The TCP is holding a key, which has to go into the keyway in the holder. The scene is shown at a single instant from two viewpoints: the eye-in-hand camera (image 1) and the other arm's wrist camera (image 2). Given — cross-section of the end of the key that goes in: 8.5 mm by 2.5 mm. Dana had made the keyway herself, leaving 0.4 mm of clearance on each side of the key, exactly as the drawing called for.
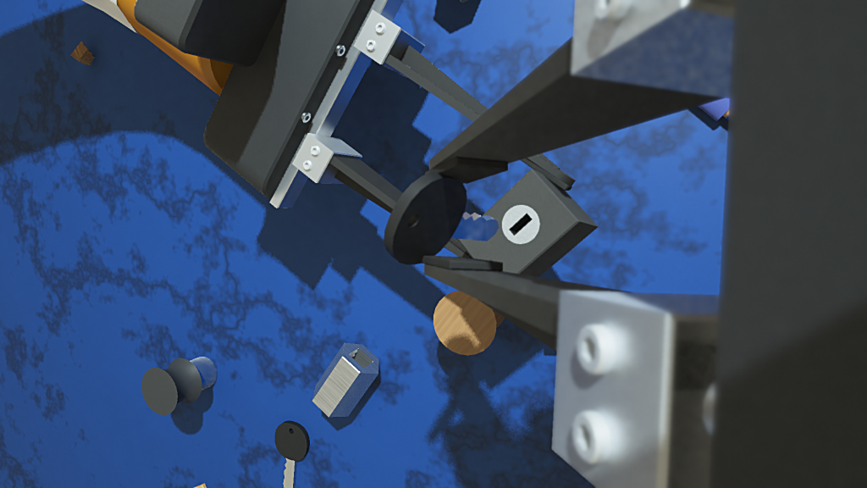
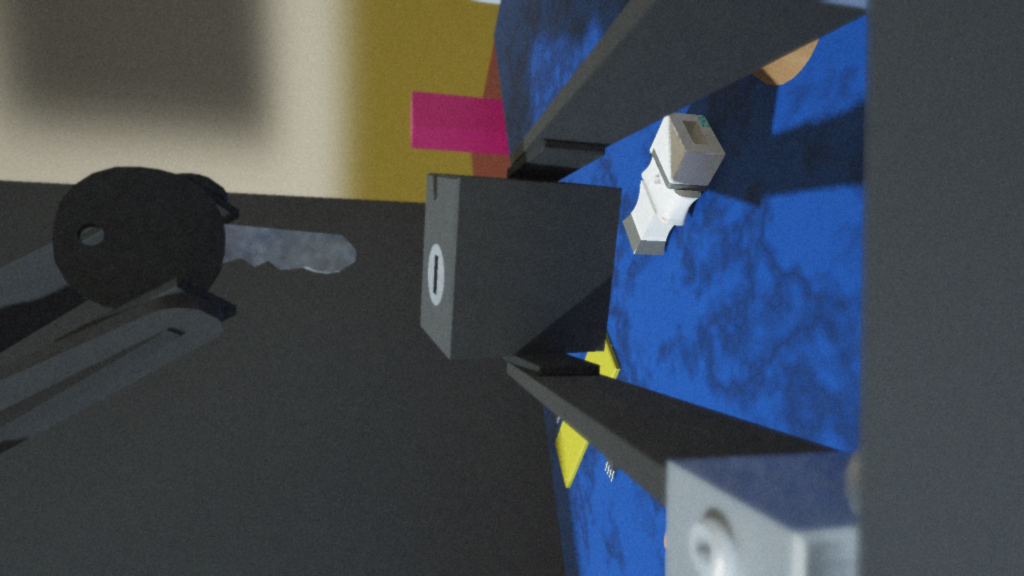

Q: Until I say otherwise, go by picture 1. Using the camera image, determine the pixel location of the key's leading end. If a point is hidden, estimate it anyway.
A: (494, 229)

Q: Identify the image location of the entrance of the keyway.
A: (520, 224)

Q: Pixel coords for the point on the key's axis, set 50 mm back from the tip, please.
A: (403, 216)

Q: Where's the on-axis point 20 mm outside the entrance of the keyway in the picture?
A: (502, 221)

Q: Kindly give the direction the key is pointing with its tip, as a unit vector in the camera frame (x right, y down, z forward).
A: [0.57, 0.04, 0.82]

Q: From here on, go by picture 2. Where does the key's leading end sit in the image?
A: (354, 256)

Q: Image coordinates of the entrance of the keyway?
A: (435, 274)

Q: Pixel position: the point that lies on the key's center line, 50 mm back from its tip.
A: (76, 234)

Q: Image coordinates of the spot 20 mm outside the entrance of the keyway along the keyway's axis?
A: (348, 274)

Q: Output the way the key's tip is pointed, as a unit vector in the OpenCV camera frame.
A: [0.87, 0.05, 0.48]

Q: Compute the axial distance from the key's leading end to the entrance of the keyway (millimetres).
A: 18.8 mm

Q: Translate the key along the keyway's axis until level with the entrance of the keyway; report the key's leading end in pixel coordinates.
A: (436, 257)

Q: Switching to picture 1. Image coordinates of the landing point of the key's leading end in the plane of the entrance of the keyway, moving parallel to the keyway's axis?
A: (512, 231)

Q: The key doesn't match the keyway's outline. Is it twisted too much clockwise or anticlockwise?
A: anticlockwise

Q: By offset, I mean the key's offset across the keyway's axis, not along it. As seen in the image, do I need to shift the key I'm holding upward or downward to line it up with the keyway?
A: upward

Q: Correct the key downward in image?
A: No

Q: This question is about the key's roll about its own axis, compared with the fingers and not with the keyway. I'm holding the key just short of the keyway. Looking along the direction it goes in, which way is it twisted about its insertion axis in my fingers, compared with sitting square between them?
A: Clockwise

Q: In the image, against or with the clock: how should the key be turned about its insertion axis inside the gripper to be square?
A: against the clock

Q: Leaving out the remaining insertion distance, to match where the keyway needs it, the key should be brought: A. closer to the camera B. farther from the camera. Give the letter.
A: A

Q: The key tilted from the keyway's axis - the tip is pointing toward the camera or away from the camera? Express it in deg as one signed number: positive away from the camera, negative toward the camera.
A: -8

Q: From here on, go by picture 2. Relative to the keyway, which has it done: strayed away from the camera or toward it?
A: toward

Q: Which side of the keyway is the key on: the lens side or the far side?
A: the lens side
